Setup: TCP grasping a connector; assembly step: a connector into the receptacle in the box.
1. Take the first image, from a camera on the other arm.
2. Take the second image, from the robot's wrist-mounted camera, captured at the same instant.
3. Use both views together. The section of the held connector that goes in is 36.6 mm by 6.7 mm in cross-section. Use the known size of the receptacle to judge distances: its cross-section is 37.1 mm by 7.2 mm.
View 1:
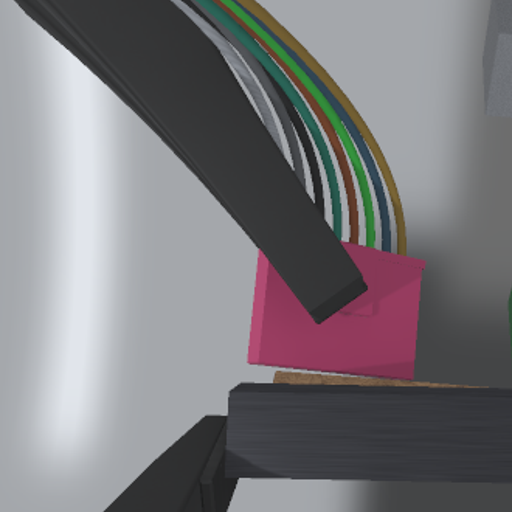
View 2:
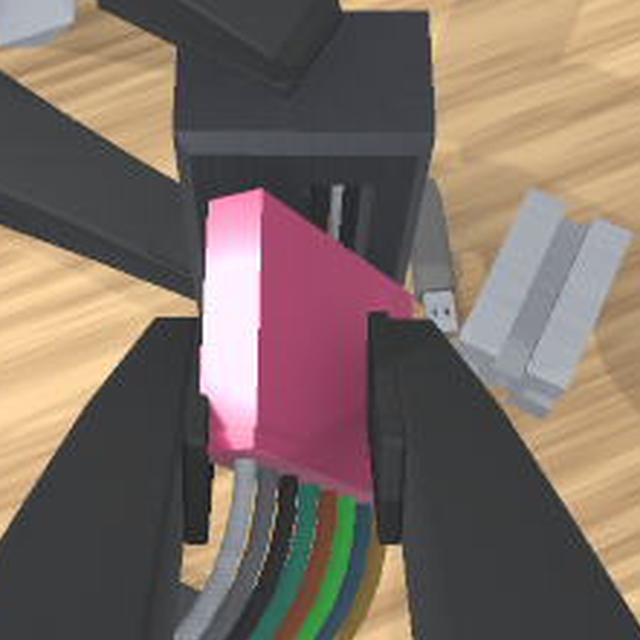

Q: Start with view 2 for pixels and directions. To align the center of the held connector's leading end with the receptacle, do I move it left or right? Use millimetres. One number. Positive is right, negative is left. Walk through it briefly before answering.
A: Leading end at (319, 249), receptacle at (335, 256)
Gap along the axis ≈ 3.2 mm
Pushed straight in, it lands at (319, 225)
Its miss has a component of 15.9 px left
Scale that way ≈ 8.24 px/mm
Offset = 15.9 / 8.24 = 1.9 mm
=> 1.9
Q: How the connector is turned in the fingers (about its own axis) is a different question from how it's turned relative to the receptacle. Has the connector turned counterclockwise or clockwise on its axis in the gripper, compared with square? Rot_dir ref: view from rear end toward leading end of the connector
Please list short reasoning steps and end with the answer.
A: Across its leading end, its midline runs from (294, 255) to (344, 244)
Square in the fingers, that would run from (290, 249) to (347, 250)
So it's rolled about 31° counterclockwise
=> counterclockwise
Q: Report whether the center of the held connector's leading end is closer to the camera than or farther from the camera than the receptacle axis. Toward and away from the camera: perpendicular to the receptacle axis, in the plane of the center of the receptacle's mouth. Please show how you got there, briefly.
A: View 2: leading end at (319, 249), receptacle at (335, 256)
View 1: leading end at (333, 372), receptacle at (372, 388)
Let g be the gap along the axis, d the offset away from view 2's camera, and s the offset to the right in view 2
s ≈ -1.9 mm
In view 2 it looks -0.8 mm out along the axis: 0.9 g + 0.43 d = -0.8
In view 1 it looks -8.5 mm across the axis (right is positive): 1.0 d - 0.02 s = -8.5
Solving: g = 3.2 mm, d = -8.5 mm
=> closer
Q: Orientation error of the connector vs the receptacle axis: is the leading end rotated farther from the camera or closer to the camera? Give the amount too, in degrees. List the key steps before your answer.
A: Leading end at (319, 249)
20 mm back along its center line: (318, 417)
If it were straight, that would be at (320, 414)
The difference has a component of 3.4 px farther from the camera
At about 2.88 px/mm, that's 3.4 / 2.88 = 1.2 mm
Its rear end leans asin(1.2 / 20) = 3° that way, so its leading end points closer to the camera
=> 3° closer
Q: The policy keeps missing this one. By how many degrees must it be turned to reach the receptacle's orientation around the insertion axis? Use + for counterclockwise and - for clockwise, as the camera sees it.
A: -31°
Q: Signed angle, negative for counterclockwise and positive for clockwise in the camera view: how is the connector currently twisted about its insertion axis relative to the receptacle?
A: -31°
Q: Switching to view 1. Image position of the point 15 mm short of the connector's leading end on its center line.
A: (339, 304)
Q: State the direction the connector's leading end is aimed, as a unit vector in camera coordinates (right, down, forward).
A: [-0.08, 0.99, -0.10]
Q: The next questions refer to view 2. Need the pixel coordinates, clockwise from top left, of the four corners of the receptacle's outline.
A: (309, 185), (374, 185), (356, 314), (304, 313)
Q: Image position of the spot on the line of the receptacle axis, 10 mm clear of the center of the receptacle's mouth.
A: (336, 331)
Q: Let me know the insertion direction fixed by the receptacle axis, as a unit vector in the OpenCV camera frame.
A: [0.00, -0.87, 0.49]
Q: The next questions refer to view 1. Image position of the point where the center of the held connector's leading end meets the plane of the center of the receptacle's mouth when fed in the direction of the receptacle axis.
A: (333, 387)
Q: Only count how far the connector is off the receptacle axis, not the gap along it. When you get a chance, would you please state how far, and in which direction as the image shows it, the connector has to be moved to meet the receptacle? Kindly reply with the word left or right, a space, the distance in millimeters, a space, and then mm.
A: right 8.5 mm
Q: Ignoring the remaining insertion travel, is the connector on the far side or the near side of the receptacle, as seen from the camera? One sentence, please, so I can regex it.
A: It is on the near side.
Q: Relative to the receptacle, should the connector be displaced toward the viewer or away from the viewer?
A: Away from the viewer
